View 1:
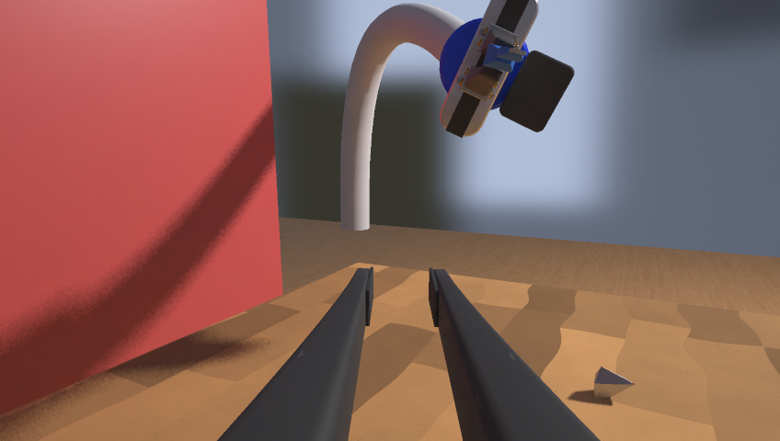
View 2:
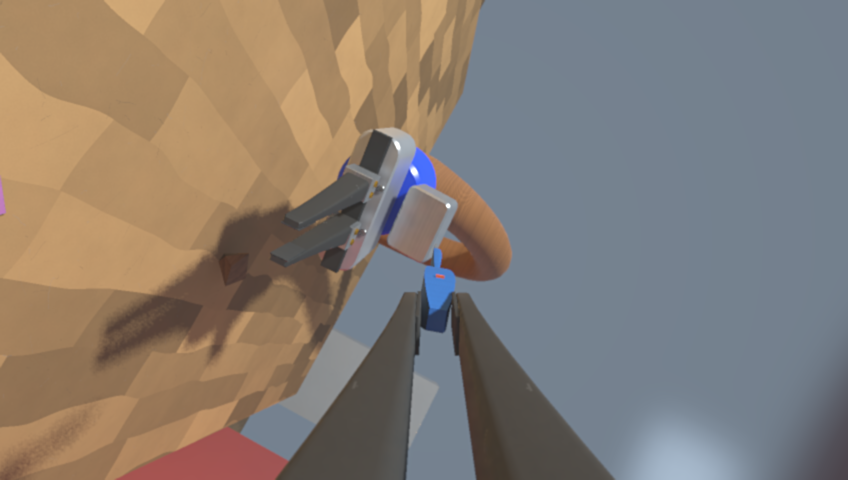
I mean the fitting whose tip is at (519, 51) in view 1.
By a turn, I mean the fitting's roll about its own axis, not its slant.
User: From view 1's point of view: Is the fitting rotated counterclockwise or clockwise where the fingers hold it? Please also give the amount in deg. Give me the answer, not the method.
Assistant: counterclockwise, 10°
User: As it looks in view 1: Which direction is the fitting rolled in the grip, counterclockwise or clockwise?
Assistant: counterclockwise
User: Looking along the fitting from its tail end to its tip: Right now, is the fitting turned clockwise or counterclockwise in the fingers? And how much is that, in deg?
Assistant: clockwise, 10°
